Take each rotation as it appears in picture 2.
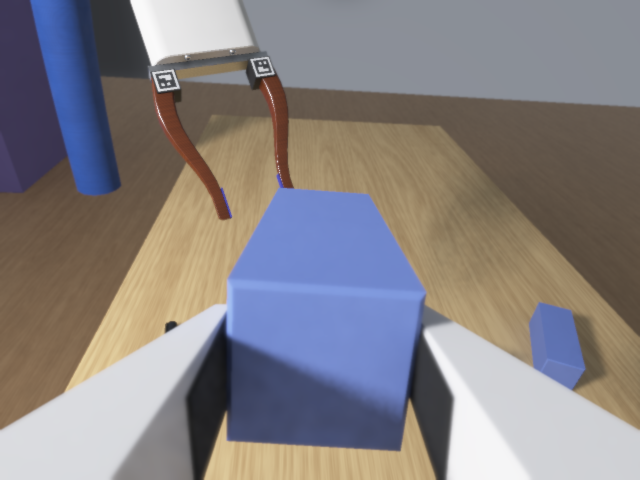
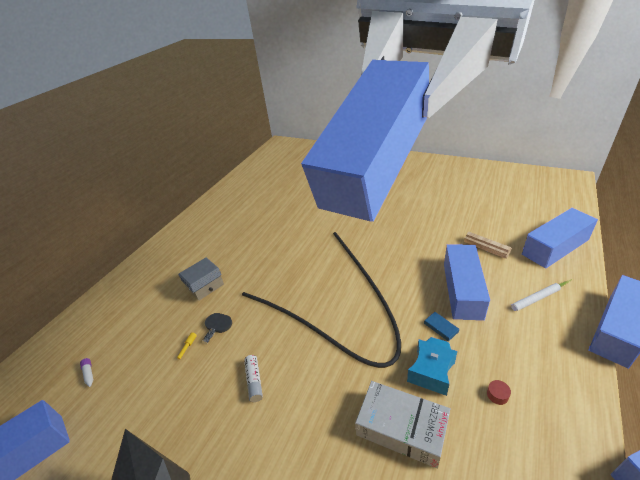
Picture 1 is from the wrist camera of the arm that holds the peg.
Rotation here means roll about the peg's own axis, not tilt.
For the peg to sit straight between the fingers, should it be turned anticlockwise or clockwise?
Clockwise
